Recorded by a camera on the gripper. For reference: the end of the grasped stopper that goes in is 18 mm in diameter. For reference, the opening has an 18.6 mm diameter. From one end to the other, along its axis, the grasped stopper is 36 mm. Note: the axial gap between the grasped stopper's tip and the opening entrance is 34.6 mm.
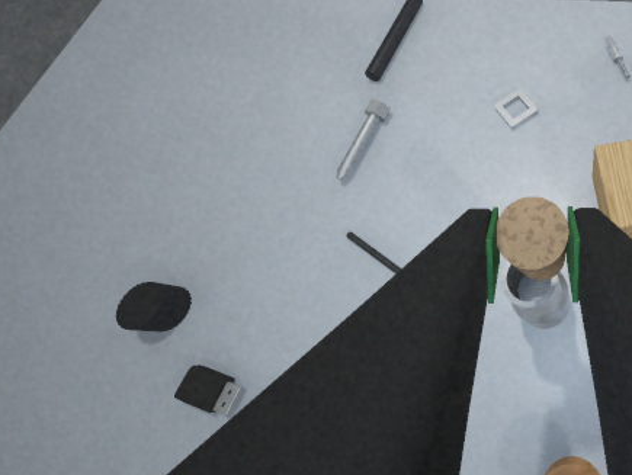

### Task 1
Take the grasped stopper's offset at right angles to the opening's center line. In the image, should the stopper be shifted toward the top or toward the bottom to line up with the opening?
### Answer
Toward the bottom
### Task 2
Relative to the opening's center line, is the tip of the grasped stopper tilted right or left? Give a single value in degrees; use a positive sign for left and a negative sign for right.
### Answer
1
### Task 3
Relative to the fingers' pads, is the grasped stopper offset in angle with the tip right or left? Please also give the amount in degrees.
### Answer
Right, 5°
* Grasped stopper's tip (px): (541, 255)
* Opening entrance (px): (529, 277)
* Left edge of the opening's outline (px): (506, 277)
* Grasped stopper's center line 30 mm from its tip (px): (533, 236)
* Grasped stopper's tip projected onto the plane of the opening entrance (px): (548, 272)
